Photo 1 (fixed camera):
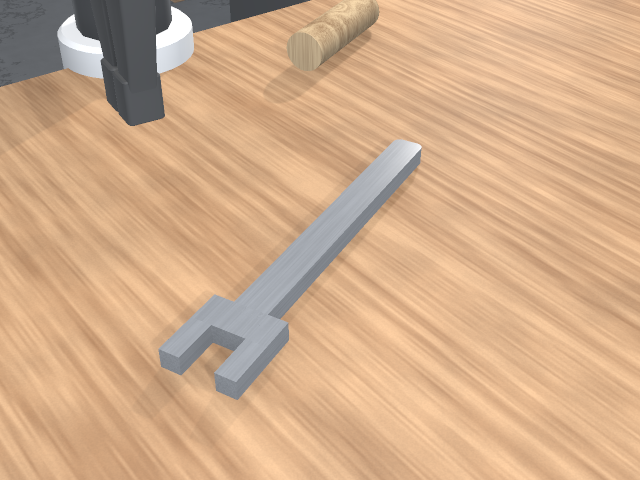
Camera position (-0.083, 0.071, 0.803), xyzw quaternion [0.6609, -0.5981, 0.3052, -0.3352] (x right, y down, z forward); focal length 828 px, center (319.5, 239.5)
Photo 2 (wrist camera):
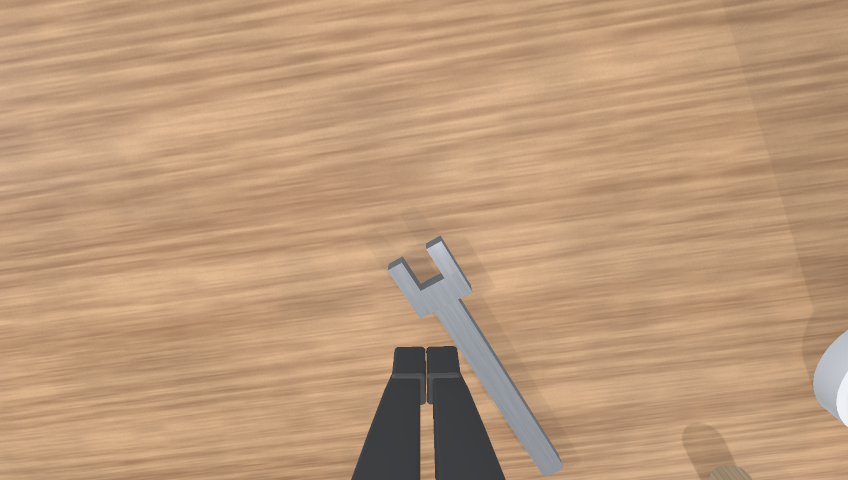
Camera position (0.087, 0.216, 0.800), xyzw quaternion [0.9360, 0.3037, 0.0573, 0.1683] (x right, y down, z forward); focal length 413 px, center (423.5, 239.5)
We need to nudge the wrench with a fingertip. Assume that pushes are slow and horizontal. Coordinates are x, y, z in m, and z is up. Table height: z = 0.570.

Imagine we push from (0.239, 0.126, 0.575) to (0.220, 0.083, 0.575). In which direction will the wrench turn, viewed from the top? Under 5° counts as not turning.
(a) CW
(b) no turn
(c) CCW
a
